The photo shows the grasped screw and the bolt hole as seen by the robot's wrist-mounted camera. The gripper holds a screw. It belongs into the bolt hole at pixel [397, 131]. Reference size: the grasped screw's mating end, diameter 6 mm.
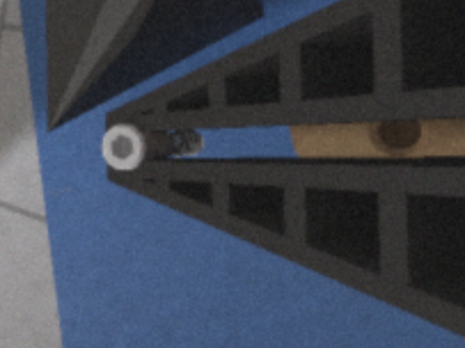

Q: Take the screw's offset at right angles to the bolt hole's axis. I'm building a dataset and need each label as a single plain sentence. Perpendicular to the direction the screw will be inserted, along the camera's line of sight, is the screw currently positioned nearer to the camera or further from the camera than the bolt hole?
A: It is positioned further from the camera.
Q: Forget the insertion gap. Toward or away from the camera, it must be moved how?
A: Toward the camera
